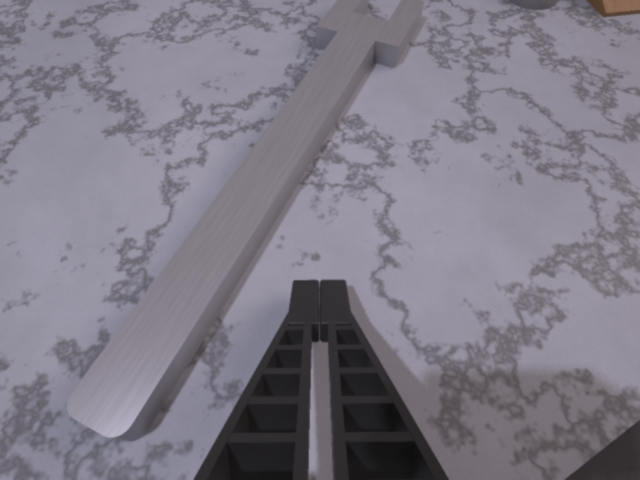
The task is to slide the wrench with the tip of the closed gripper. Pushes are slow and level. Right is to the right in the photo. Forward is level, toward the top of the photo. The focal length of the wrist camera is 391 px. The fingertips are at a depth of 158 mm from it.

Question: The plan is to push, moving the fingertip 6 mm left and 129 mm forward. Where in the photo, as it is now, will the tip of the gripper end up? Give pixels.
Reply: (308, 84)

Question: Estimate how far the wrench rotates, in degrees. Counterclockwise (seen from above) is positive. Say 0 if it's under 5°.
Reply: 0
